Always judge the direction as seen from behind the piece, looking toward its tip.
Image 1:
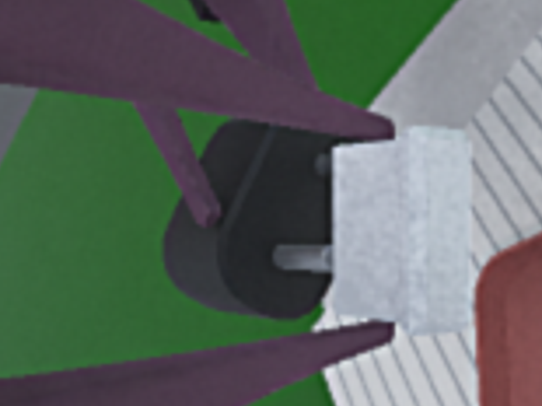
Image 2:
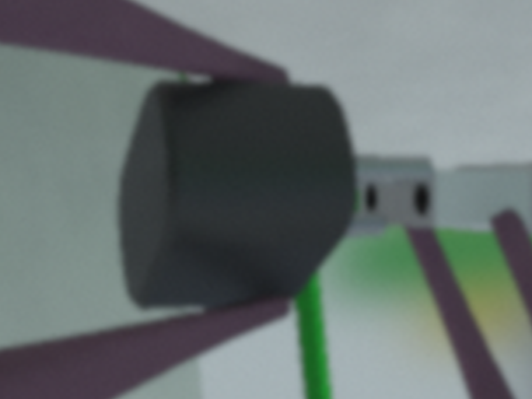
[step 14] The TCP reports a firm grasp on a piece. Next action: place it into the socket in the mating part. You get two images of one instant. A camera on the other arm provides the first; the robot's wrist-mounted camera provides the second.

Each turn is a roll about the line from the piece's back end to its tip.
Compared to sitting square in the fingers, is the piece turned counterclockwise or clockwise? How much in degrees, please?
Counterclockwise, 28.1°
